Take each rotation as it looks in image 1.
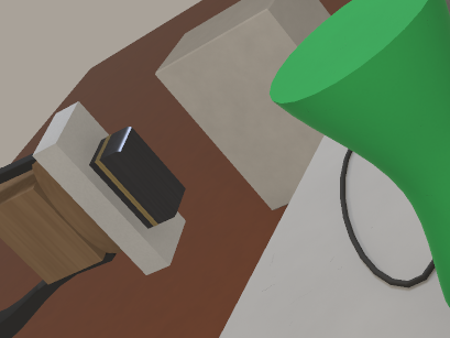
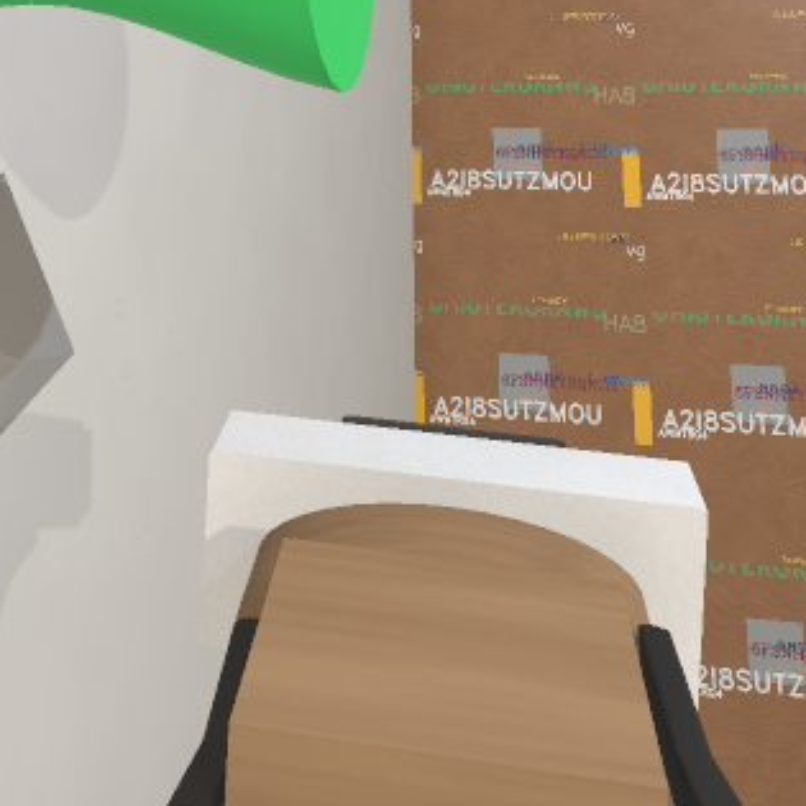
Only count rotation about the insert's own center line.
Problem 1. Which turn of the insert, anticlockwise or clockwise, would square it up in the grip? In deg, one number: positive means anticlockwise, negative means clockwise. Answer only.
-5.0
